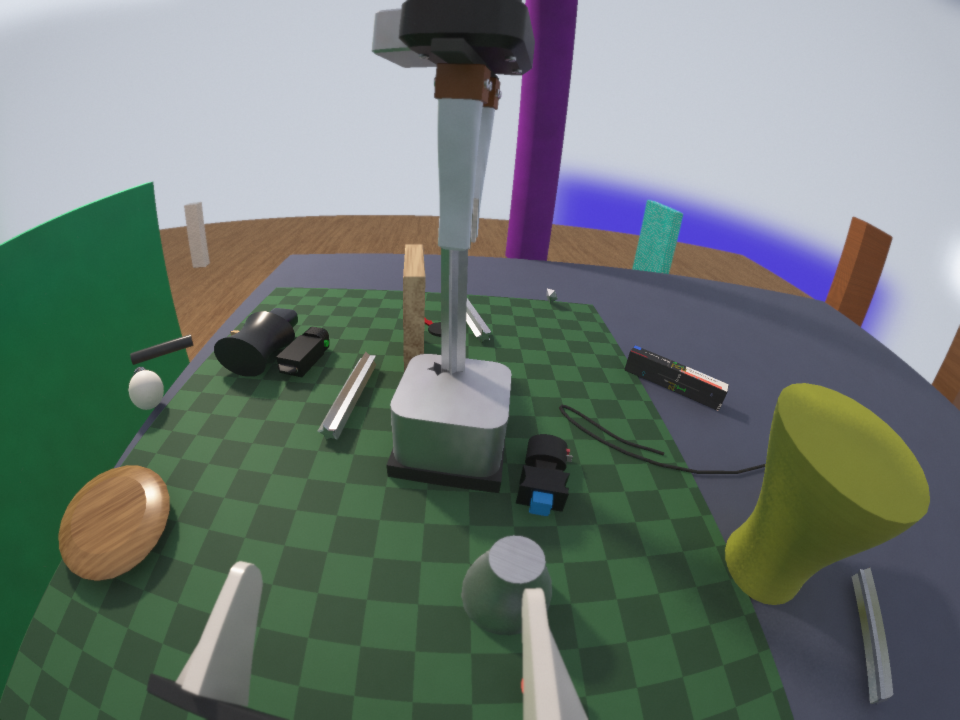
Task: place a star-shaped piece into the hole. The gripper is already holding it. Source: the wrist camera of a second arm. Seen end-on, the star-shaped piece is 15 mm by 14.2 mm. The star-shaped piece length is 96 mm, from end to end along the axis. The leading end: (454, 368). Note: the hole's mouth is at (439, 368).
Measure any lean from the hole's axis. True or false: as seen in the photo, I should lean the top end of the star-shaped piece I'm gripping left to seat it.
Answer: False
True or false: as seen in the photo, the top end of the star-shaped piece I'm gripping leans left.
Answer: True
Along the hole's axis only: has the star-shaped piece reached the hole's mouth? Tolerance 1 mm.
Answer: Yes
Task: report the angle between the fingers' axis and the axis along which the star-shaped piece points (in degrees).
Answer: 3 deg
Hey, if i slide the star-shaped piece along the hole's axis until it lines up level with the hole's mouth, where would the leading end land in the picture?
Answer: (454, 369)
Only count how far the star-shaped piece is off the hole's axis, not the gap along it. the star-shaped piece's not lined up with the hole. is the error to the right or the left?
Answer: to the right
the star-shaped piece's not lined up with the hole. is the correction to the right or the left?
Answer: to the left
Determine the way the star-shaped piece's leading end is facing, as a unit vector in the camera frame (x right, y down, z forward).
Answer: [-0.04, 0.85, 0.53]
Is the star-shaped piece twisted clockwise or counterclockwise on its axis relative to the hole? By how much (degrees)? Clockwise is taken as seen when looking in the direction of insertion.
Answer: Clockwise, 4 deg
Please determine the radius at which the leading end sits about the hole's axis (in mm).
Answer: 9.0 mm
